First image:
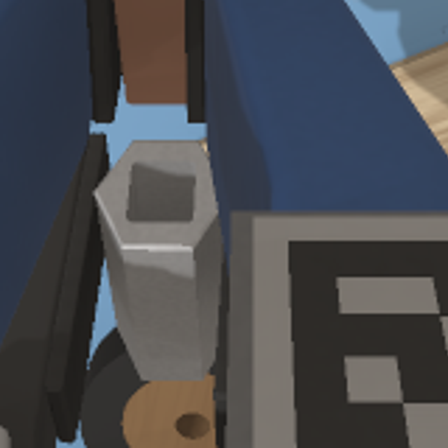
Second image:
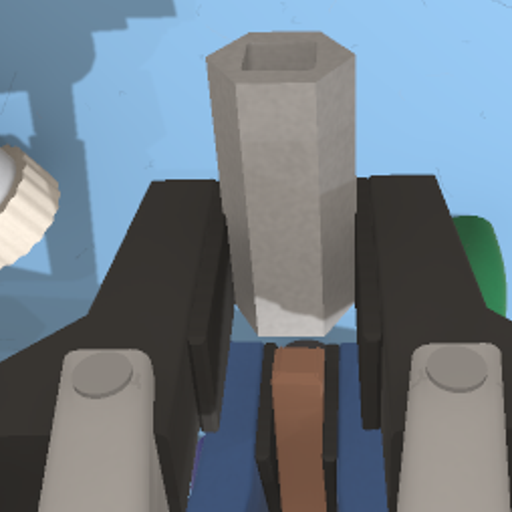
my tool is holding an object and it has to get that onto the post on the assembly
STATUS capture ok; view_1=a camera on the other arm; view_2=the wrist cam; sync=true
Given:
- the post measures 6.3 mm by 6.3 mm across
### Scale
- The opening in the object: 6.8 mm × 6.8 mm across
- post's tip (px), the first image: (161, 82)
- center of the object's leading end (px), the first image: (161, 191)
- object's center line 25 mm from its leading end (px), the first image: (173, 308)
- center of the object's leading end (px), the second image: (294, 302)
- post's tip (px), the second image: (298, 360)
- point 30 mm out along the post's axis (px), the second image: (286, 150)
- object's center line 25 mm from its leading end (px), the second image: (282, 100)
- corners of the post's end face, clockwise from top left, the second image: (279, 345), (319, 345), (318, 375), (275, 374)
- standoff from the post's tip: 12.7 mm
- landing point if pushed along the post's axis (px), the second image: (299, 383)
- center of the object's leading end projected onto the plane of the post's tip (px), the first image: (155, 117)
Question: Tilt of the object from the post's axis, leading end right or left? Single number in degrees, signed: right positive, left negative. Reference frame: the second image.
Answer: 0
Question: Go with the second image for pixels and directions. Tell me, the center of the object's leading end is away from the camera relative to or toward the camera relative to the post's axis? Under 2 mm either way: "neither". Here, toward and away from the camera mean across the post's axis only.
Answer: toward
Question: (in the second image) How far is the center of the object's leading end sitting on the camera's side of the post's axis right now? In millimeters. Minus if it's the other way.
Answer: 3.9
